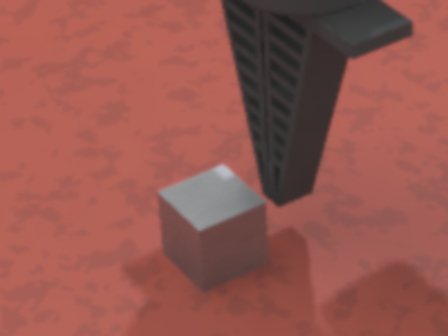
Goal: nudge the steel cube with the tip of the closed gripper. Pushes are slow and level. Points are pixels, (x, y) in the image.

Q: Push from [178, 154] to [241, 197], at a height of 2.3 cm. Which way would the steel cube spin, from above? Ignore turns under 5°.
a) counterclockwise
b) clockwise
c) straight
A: b
